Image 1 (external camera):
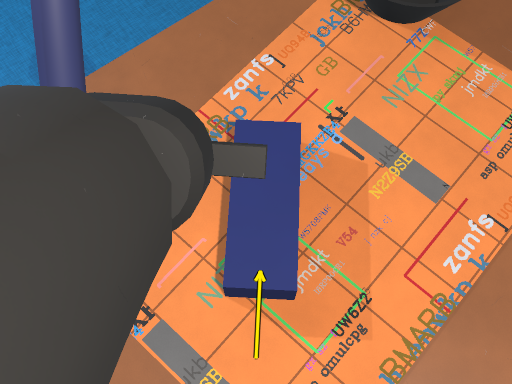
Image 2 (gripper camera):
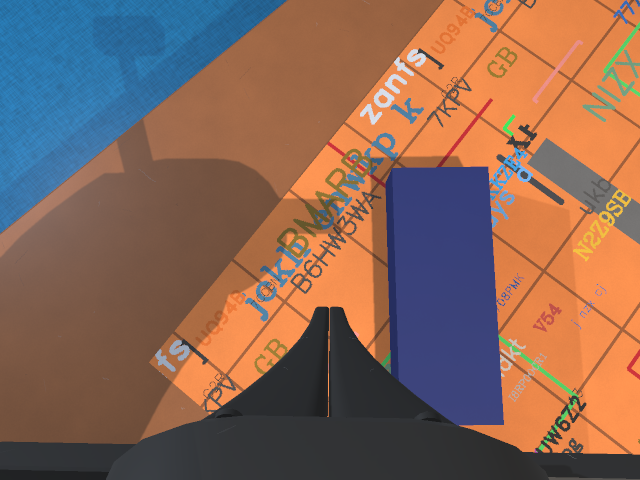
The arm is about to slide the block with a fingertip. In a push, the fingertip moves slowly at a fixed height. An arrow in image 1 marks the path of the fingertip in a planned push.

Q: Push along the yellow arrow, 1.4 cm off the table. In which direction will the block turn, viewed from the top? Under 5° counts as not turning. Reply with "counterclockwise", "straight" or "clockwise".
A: straight
